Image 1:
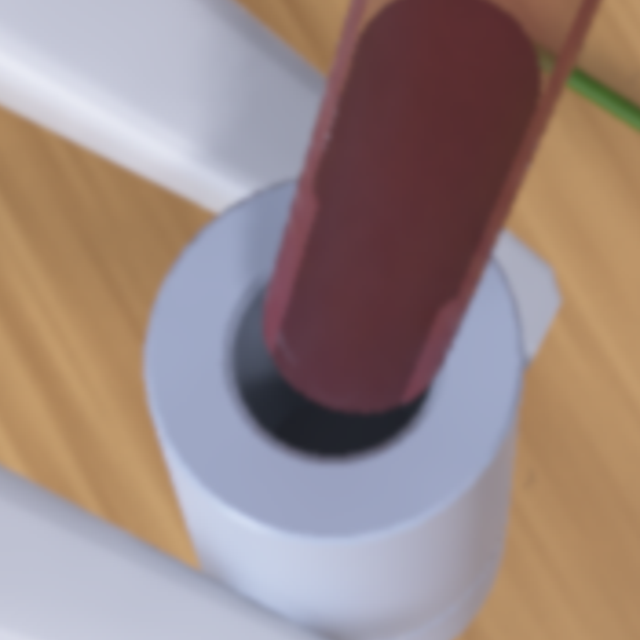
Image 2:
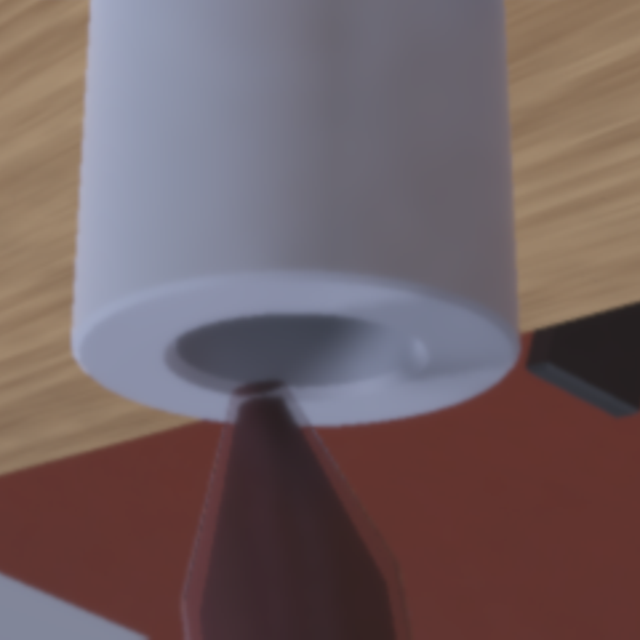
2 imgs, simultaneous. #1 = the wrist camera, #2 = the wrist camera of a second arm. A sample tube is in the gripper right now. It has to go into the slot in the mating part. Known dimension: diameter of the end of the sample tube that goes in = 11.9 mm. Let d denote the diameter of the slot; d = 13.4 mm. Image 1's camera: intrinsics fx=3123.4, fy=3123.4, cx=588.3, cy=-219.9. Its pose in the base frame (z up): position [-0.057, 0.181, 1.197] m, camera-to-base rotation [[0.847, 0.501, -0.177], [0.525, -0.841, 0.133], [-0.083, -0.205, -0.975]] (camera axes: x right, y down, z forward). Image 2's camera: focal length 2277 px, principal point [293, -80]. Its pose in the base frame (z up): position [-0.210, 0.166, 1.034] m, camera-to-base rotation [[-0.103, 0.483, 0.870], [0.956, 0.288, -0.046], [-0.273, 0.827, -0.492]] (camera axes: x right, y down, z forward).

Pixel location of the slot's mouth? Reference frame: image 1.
[335, 352]

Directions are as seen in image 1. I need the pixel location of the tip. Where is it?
[335, 383]

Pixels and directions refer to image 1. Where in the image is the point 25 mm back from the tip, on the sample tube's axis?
[392, 225]

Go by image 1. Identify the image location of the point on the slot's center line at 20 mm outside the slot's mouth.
[326, 263]

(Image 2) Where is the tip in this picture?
[258, 387]

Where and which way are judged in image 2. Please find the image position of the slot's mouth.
[295, 359]

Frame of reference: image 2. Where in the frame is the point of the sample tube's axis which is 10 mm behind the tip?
[288, 570]

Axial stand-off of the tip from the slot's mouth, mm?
1.2 mm

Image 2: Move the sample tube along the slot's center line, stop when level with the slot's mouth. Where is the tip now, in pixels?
[258, 366]

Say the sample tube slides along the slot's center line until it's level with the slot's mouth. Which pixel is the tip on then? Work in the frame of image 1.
[336, 388]

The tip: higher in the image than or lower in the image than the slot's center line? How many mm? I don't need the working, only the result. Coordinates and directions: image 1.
2.4 mm lower

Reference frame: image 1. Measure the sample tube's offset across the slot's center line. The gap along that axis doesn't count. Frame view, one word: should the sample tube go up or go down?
up

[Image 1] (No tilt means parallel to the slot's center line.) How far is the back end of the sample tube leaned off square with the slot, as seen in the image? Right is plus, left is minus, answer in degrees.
8.8°

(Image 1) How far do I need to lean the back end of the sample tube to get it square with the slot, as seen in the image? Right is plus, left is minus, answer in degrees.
-8.8°

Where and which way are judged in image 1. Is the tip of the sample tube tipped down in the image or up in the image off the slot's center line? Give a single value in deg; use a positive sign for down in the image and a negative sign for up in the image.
+6.7

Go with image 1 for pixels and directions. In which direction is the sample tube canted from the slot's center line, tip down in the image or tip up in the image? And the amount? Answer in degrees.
6.7 degrees down

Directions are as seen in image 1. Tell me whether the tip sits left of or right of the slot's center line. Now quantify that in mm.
0.2 mm right

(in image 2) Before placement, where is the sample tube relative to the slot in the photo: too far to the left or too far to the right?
It's too far to the left.

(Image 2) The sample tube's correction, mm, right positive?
2.1 mm

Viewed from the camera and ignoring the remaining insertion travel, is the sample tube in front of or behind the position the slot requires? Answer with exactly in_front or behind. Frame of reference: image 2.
behind

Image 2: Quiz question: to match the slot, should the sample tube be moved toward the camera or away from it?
Toward it
